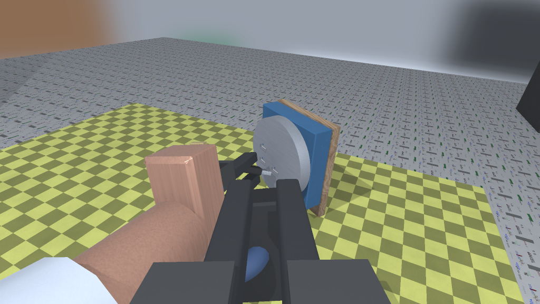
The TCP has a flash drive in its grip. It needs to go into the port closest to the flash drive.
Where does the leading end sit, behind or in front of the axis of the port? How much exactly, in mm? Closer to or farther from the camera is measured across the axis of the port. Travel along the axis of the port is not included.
Hard to tell from this view: somewhere between 3.0 mm in front and 7.0 mm behind. A closer look or another angle would help.
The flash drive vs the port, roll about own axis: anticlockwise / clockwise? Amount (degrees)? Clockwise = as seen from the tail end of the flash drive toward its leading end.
Hard to tell from this view: probably between 0° and 45° anticlockwise. A closer look or another angle would help.
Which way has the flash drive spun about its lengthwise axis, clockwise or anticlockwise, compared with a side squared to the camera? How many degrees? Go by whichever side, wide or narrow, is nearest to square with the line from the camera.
Unclear from this view: somewhere between 39° clockwise and 6° anticlockwise. A closer look or another angle would help.
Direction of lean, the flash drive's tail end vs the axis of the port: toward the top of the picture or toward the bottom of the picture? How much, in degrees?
Up, 26°
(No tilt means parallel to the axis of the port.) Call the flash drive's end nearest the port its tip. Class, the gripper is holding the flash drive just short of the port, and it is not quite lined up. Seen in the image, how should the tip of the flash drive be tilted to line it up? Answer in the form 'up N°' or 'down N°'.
up 26°
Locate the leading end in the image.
(269, 172)
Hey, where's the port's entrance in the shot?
(274, 171)
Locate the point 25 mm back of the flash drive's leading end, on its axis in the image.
(249, 169)
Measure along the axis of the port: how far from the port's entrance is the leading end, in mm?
6.4 mm
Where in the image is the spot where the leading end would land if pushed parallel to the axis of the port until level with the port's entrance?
(273, 171)
